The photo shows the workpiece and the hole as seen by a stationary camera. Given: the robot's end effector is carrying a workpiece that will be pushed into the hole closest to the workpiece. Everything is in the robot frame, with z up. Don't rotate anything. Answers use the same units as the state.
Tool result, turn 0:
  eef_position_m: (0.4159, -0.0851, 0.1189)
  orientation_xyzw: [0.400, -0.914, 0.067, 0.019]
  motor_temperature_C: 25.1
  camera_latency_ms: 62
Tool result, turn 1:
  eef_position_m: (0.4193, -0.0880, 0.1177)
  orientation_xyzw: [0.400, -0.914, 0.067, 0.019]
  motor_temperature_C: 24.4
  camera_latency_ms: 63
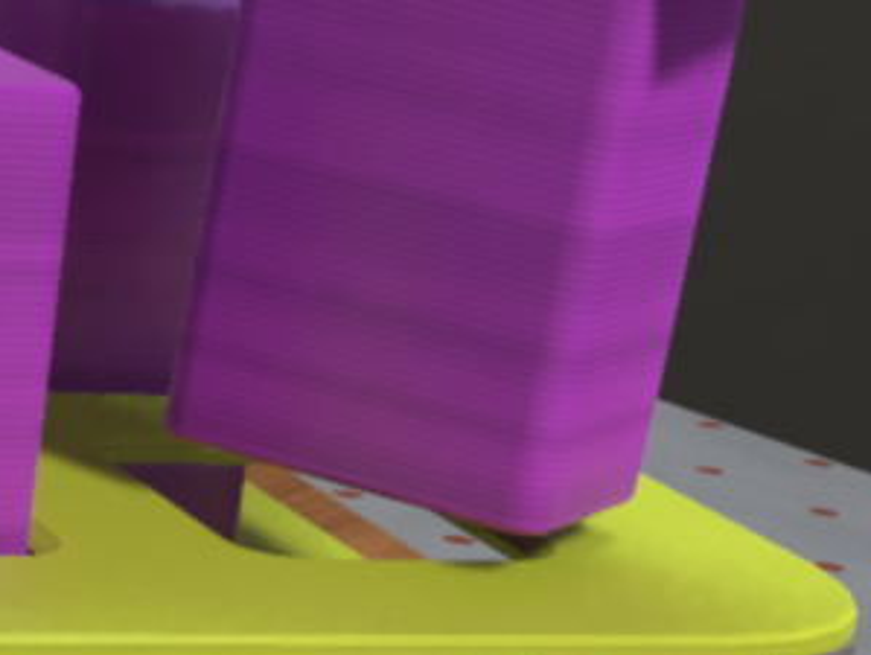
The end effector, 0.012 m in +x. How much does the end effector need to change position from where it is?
(0.0120, 0.0000, 0.0000)

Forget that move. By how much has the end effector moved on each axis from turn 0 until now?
(0.0034, -0.0029, -0.0012)

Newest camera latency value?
63 ms
